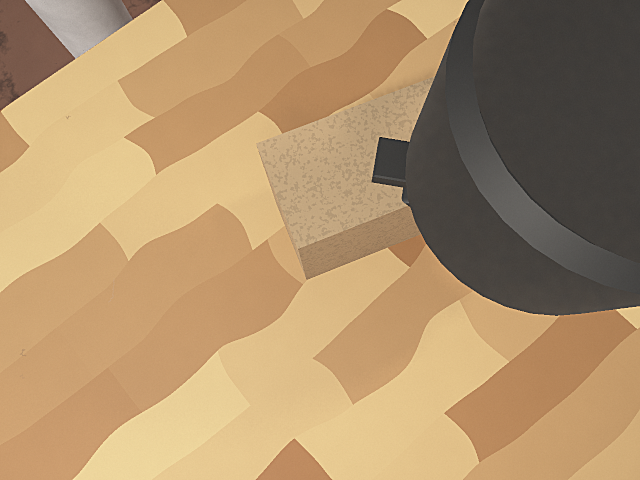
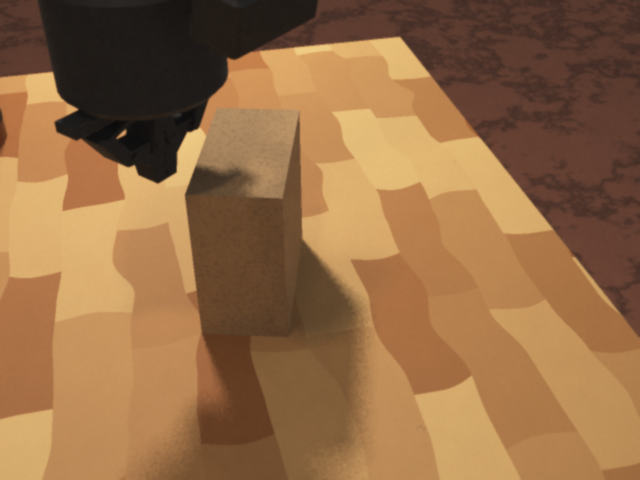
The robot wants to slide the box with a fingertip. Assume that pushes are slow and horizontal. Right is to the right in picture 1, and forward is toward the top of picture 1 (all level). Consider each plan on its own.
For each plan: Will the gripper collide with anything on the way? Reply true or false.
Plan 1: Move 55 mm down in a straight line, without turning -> true
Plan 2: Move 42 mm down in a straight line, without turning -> true
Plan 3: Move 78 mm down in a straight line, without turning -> true
